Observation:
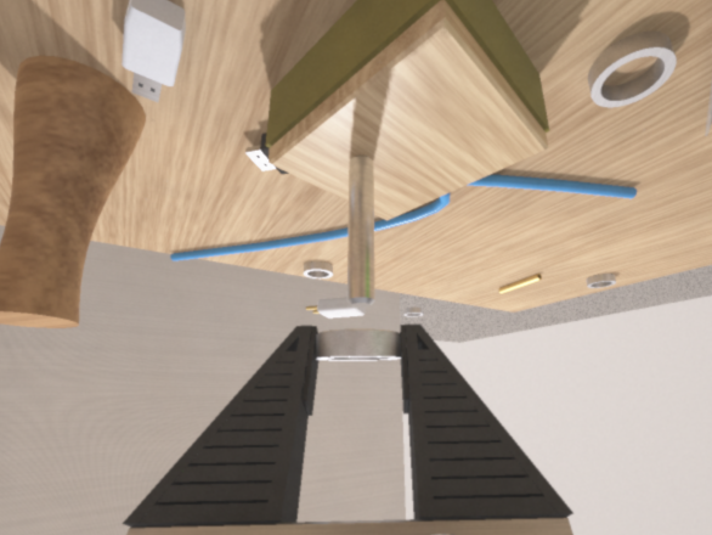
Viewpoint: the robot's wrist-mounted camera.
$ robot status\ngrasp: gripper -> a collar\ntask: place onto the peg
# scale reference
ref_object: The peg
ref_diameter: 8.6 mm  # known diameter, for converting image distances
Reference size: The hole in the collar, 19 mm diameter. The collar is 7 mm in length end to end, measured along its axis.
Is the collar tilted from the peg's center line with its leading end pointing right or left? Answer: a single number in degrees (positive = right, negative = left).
0.1
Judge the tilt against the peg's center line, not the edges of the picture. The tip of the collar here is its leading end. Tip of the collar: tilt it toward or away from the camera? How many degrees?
Away, 3.3°
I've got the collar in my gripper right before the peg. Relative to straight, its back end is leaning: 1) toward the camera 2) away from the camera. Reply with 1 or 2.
2
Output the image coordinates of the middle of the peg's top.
(361, 305)
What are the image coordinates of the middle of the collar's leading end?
(359, 334)
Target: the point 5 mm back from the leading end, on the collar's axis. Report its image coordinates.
(358, 350)
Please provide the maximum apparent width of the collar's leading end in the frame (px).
84 px
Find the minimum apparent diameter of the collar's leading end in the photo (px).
10 px
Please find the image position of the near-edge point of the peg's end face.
(361, 302)
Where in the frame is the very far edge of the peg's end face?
(360, 307)
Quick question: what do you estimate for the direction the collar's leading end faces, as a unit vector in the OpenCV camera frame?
[-0.01, -0.97, 0.24]
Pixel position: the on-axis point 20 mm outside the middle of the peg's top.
(360, 371)
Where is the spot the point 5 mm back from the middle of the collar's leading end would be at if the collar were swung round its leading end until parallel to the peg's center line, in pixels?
(358, 350)
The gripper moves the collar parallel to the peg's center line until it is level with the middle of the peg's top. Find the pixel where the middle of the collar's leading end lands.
(359, 305)
